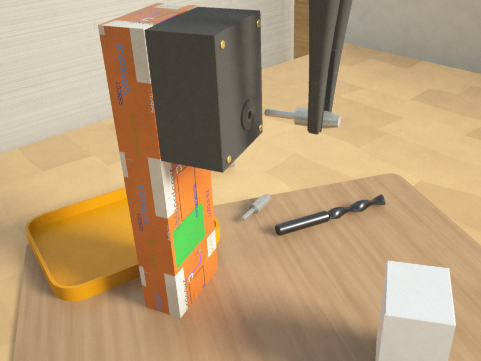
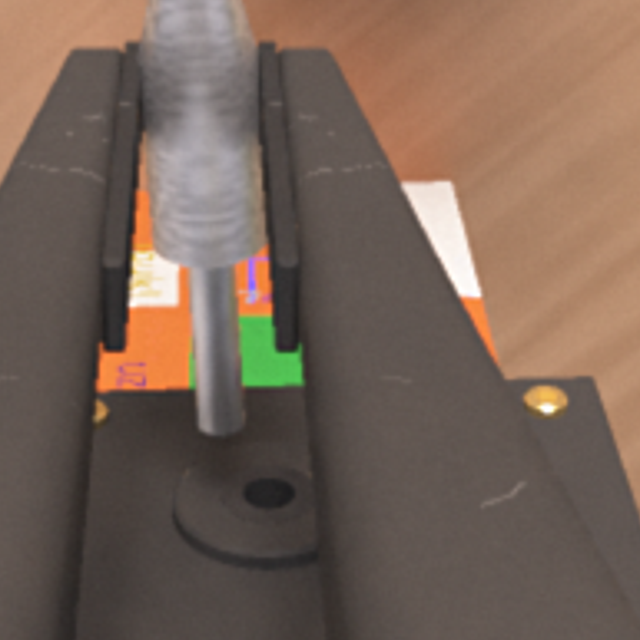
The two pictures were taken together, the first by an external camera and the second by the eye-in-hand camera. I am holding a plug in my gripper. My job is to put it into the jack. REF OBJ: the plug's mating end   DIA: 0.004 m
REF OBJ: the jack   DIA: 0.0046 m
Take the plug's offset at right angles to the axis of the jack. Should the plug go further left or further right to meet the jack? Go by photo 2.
right

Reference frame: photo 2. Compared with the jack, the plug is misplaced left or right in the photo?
Left

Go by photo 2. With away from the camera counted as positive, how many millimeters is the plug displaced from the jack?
-1.4 mm

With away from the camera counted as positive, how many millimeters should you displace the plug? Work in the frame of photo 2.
1.4 mm

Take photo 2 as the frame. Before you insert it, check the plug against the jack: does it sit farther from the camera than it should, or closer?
Closer
